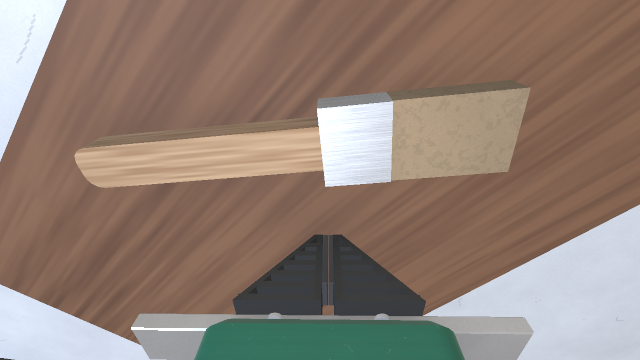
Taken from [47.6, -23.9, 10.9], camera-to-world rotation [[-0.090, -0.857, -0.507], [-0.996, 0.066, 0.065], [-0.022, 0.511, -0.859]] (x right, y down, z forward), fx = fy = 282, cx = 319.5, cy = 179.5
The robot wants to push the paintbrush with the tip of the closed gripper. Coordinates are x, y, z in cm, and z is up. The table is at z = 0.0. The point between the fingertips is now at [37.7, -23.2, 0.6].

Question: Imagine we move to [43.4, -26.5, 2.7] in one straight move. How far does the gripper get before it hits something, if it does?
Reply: All the way

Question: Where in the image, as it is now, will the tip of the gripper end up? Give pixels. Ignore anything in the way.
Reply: [420, 154]

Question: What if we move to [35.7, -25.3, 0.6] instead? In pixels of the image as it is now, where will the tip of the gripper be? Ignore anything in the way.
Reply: [370, 272]
